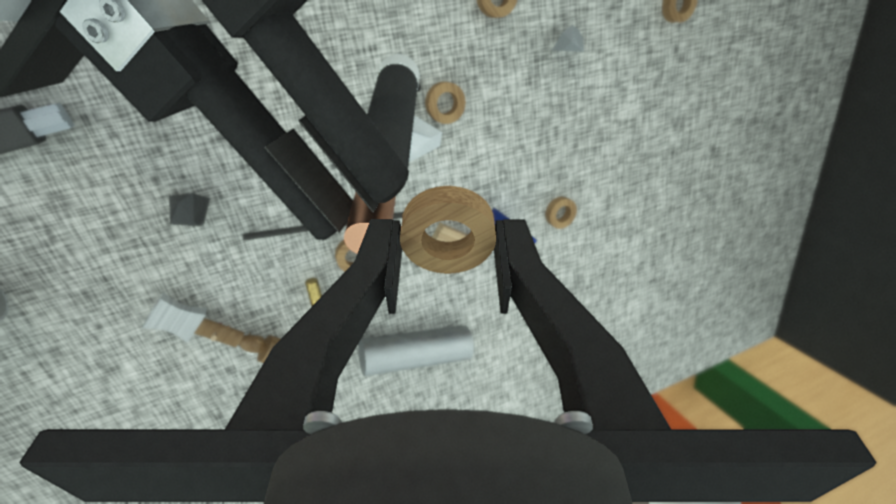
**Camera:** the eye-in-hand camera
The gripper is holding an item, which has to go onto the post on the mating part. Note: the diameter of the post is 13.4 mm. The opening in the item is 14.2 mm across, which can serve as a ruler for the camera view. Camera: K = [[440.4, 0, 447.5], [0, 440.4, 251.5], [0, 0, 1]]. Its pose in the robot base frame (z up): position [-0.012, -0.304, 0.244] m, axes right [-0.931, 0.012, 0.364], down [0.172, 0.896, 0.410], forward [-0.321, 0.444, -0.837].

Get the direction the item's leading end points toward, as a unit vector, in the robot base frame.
[-0.35, -0.30, -0.89]
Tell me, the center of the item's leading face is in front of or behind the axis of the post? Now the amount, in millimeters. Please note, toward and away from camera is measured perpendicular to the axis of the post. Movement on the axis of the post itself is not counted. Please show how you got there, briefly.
Leading end at (448, 222), post at (366, 240)
Gap along the axis ≈ 1.8 mm
Pushed straight on, it lands at (448, 218)
Its miss has a component of 30.1 px toward the viewer
Scale that way ≈ 2.62 px/mm
Offset = 30.1 / 2.62 = 11.5 mm
Answer: 11.5 mm in front
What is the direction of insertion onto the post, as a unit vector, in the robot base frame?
[-0.35, -0.30, -0.89]
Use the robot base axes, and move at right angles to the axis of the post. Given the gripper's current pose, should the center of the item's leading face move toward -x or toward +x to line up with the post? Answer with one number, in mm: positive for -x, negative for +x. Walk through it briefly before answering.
Move to the right ≈ -22.4 mm, along [-0.94, 0.15, 0.32]
Move away from the viewer ≈ 11.5 mm, along [0.03, 0.94, -0.34]
x: -22.4 × -0.94 + 11.5 × 0.03 = 21.4 mm
Answer: -21.4
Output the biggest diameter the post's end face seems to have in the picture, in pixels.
46
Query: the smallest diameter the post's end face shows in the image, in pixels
33
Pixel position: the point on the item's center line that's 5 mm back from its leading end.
(448, 234)
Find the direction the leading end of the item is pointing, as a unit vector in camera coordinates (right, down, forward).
[0.00, -0.70, 0.72]
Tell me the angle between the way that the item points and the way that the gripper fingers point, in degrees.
0
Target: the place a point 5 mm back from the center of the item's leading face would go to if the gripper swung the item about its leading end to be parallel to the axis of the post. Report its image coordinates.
(448, 234)
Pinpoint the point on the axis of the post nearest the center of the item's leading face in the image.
(366, 244)
